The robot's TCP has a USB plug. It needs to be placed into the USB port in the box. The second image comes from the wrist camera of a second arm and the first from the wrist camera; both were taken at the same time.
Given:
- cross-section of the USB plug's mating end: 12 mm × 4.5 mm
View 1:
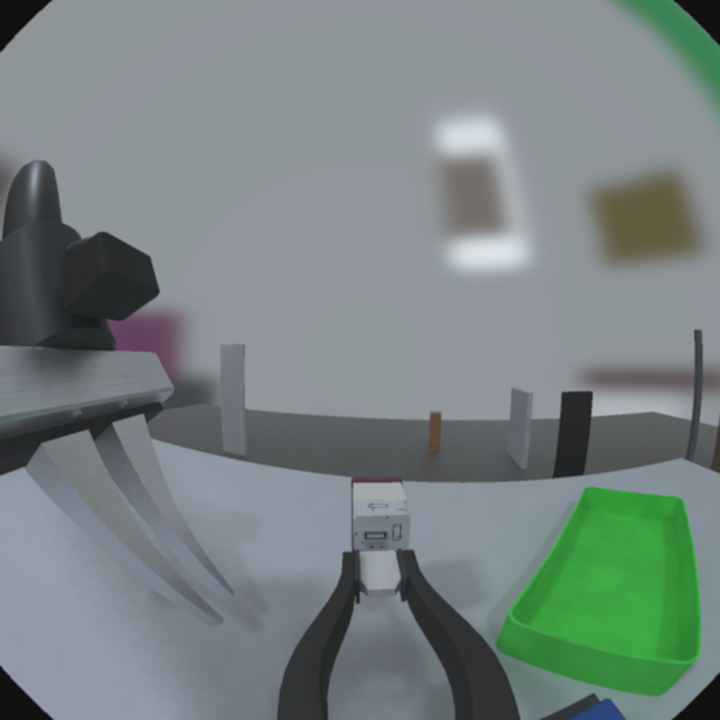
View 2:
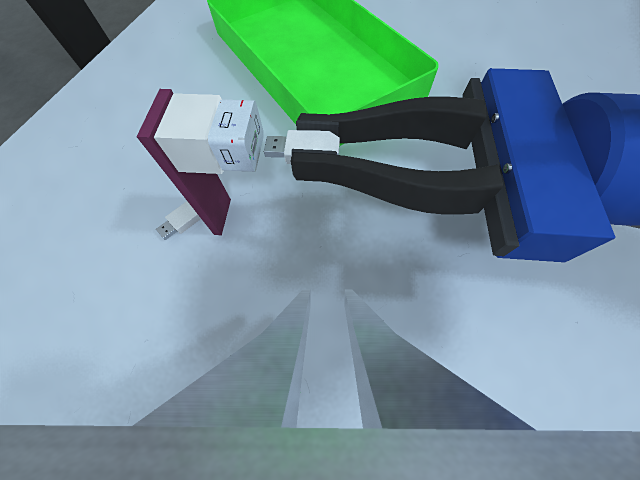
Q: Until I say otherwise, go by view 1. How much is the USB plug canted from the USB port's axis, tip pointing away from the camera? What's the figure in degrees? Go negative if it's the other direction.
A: 1

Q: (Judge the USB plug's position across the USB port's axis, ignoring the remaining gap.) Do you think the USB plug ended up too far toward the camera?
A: No

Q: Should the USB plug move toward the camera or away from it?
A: toward

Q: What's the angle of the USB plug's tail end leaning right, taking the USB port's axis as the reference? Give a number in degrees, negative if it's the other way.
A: 0

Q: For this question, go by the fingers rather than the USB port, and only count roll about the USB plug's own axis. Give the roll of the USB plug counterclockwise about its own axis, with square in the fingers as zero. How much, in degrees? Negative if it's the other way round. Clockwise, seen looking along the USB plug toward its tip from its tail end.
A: 0
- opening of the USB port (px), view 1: x=375, y=535
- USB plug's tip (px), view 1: x=375, y=544
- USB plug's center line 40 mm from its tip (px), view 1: x=381, y=590
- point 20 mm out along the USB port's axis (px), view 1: x=377, y=556
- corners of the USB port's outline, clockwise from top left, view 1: x=364, y=532, x=386, y=531, x=386, y=539, x=364, y=539
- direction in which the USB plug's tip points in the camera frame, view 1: [-0.02, 0.03, 1.00]
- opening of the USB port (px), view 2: x=254, y=143
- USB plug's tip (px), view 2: x=266, y=146
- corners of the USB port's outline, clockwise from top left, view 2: x=255, y=131, x=257, y=138, x=253, y=155, x=251, y=148
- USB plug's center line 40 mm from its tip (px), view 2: x=336, y=148
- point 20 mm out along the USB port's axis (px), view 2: x=289, y=144
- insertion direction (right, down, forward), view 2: [-1.00, -0.06, 0.06]
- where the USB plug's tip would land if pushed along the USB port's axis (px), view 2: x=255, y=145
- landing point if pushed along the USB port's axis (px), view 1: x=375, y=538
